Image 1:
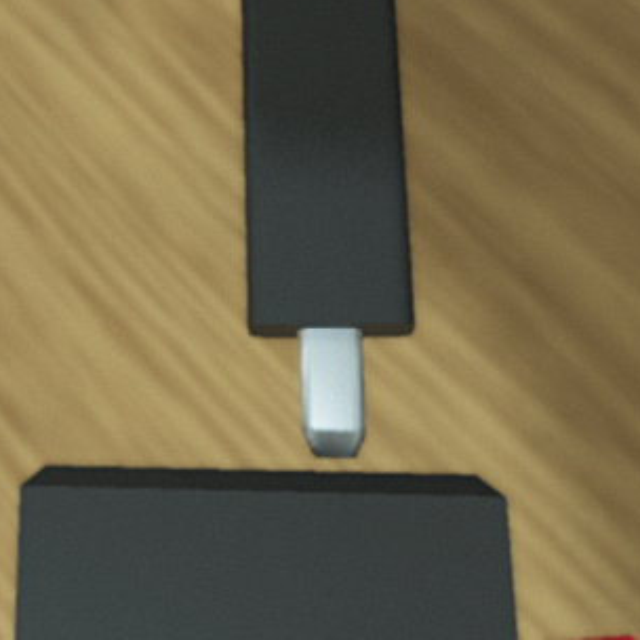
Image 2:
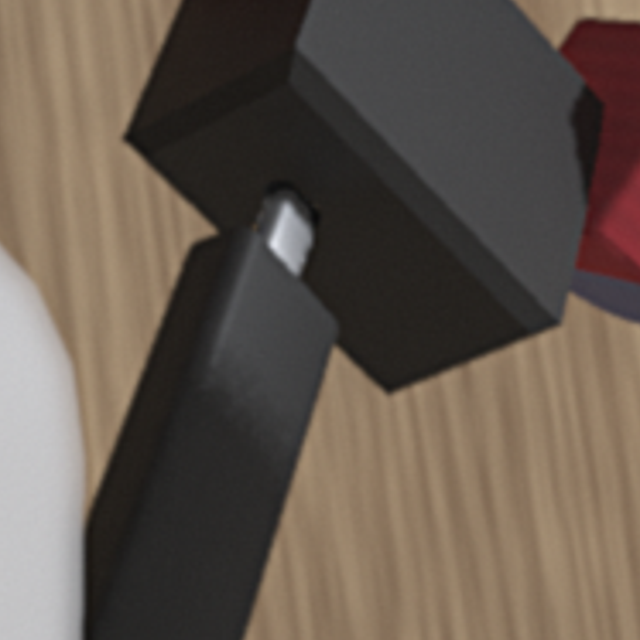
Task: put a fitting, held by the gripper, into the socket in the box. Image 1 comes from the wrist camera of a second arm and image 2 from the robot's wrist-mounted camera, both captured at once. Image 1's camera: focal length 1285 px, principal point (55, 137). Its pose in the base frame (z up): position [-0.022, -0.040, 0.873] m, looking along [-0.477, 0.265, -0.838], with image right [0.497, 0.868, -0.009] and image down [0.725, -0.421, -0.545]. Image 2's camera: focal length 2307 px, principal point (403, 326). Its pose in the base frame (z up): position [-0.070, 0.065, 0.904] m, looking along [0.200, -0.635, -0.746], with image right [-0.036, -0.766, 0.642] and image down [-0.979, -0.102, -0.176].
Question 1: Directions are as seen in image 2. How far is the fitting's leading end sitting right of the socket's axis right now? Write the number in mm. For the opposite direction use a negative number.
0.0

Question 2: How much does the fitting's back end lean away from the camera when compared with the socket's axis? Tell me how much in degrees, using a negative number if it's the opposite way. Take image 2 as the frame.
0

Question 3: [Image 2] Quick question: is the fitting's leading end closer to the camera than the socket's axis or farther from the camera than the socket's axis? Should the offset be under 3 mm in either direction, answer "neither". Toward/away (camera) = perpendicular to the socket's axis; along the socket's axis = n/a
neither

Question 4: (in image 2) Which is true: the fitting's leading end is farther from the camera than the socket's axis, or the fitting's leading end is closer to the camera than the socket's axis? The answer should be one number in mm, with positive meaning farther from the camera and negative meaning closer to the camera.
-1.1

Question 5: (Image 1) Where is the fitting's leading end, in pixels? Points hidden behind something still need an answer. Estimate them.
(335, 458)

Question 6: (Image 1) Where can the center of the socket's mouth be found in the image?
(322, 478)

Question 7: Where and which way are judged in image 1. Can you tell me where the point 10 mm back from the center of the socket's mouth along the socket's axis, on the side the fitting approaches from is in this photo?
(316, 304)

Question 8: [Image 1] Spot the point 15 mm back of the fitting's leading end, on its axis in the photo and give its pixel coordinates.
(324, 202)

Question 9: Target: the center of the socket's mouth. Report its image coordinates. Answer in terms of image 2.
(292, 205)

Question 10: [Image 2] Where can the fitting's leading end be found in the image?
(293, 204)

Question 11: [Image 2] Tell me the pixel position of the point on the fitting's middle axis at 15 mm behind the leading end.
(229, 392)

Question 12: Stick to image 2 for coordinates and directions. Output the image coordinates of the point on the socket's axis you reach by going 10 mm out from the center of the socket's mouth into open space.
(251, 325)

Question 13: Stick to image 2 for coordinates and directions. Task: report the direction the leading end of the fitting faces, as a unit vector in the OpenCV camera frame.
[0.20, -0.71, 0.67]

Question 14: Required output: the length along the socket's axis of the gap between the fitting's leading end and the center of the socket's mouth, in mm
1.0

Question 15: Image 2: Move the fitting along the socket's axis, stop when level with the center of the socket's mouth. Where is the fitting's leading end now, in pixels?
(297, 192)

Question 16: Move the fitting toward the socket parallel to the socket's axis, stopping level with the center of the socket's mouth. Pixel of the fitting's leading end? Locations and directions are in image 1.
(335, 477)
